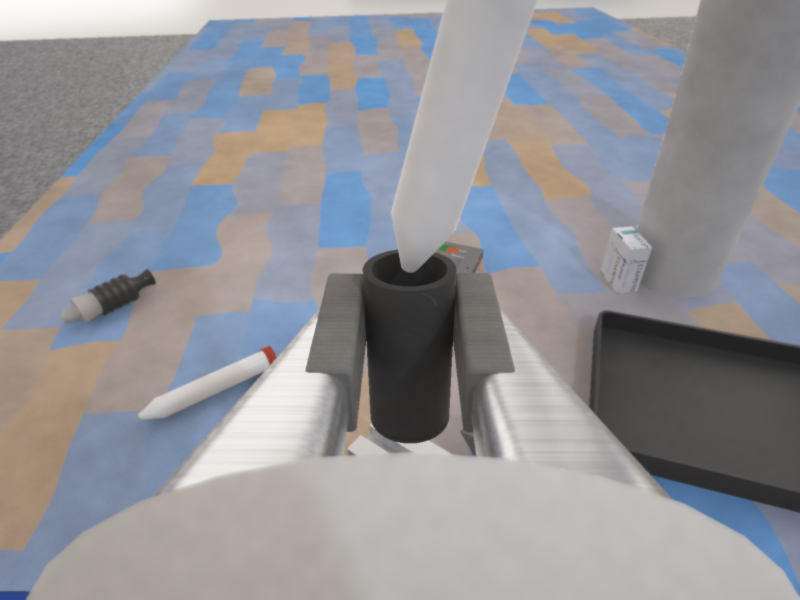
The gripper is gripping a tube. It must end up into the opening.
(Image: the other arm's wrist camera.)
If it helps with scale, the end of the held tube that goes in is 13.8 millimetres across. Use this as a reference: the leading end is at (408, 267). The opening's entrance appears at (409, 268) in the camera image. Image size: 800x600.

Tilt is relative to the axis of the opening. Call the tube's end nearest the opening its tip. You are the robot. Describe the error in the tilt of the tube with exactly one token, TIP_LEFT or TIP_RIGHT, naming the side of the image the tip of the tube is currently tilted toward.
TIP_LEFT
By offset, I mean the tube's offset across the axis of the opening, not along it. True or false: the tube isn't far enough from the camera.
True
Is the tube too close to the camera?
Yes.
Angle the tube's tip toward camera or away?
toward
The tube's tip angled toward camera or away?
away
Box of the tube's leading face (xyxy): [401, 263, 416, 272]
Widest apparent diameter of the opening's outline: 76 px
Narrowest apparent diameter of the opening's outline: 34 px
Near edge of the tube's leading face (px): (408, 272)
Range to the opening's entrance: 11.6 cm
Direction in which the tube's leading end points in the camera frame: [-0.23, 0.76, 0.61]
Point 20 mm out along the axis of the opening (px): (409, 180)
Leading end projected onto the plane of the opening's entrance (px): (408, 270)
